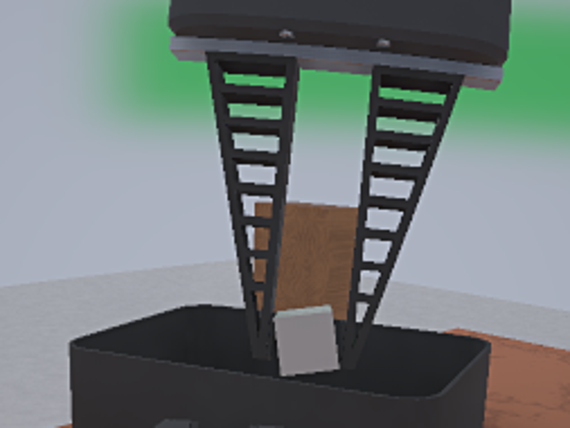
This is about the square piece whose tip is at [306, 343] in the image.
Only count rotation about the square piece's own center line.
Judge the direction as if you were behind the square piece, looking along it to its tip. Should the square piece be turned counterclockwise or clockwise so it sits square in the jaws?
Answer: counterclockwise

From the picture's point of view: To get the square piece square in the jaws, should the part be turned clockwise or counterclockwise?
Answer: clockwise
